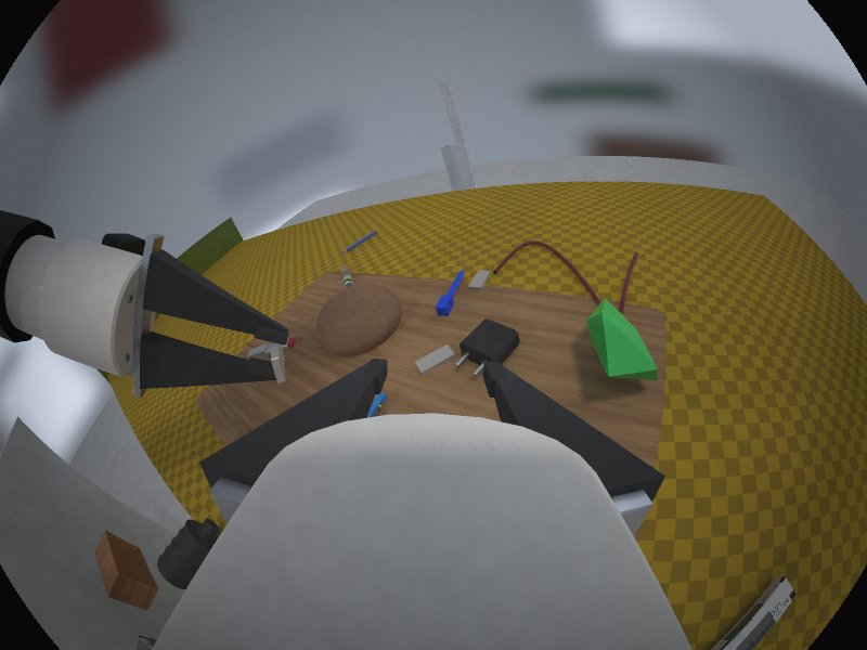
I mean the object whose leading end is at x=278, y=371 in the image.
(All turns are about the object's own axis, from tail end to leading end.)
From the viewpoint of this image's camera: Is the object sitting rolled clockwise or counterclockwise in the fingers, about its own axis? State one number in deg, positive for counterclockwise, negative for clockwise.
26

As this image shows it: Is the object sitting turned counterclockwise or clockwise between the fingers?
counterclockwise

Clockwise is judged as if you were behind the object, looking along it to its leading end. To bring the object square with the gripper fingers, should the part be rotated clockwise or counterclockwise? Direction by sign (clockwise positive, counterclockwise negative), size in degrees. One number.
-26

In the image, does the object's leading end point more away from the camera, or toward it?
toward

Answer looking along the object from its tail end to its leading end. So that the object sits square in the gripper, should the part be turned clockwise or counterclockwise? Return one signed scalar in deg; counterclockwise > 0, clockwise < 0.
26
